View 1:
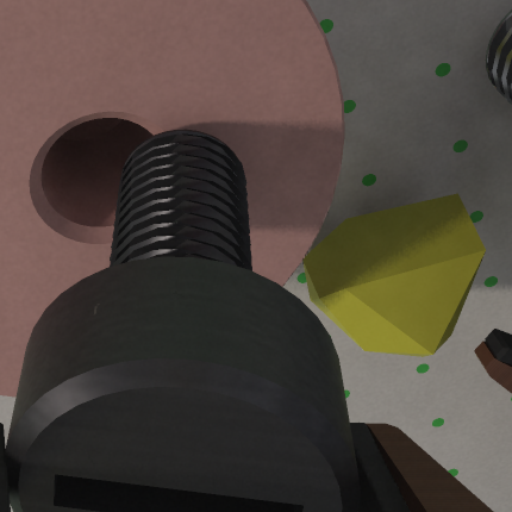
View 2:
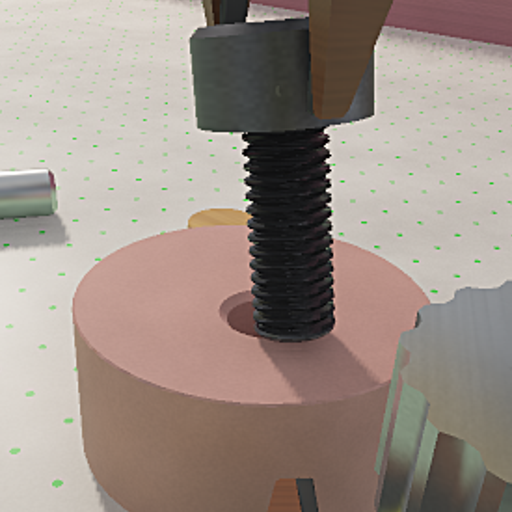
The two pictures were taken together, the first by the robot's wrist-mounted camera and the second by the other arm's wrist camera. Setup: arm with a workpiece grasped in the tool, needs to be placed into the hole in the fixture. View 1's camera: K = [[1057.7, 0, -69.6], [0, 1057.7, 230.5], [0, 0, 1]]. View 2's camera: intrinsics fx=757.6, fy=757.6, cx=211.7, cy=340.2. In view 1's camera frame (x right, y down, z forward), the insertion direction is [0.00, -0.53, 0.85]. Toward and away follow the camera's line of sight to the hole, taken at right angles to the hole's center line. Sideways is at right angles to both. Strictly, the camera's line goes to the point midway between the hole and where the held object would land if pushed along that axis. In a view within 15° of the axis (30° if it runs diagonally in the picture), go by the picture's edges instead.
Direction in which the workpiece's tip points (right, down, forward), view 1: [0.20, -0.55, 0.81]
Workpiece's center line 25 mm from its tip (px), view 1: (179, 298)

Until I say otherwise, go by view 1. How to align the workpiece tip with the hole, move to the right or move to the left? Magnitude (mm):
9.1 mm left
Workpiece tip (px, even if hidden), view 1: (181, 180)
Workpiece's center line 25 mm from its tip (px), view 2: (288, 198)
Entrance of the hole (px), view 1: (105, 180)
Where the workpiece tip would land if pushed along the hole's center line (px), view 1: (179, 174)
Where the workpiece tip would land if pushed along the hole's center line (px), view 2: (293, 335)
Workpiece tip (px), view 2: (294, 327)
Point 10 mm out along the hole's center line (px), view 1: (116, 220)
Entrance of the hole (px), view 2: (267, 312)

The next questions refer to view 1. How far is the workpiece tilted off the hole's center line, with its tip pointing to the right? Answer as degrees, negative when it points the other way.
12
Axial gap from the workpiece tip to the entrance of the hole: 1.6 mm
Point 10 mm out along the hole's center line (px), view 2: (271, 268)
